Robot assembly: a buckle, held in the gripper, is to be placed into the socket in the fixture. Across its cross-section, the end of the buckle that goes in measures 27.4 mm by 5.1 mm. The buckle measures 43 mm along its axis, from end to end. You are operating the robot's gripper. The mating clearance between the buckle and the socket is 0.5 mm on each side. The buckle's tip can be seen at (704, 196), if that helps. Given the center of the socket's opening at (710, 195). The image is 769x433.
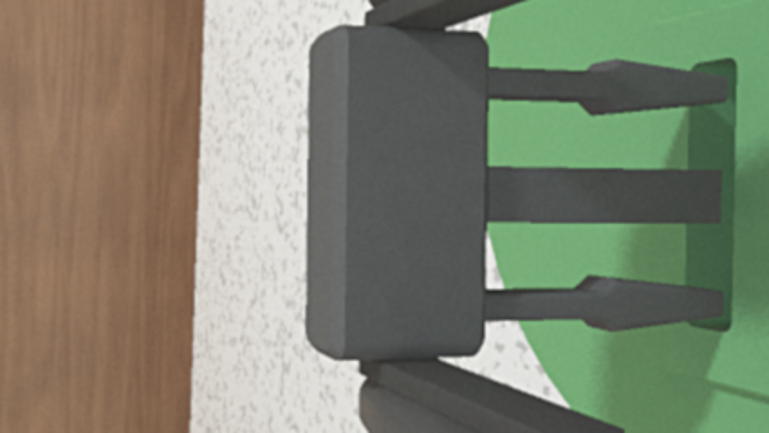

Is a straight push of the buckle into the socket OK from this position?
Yes. It's lined up and straight, so guide it straight in.

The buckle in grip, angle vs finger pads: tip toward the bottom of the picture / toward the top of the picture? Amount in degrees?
0°

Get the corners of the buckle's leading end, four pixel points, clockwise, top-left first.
(687, 81), (727, 75), (723, 317), (683, 310)

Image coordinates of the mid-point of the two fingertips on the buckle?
(390, 193)

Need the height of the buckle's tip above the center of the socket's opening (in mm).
1

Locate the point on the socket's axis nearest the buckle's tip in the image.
(702, 195)

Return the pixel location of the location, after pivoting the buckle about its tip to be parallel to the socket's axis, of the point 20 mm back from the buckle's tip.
(532, 194)

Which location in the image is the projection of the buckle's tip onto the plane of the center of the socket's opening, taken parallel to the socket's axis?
(711, 196)
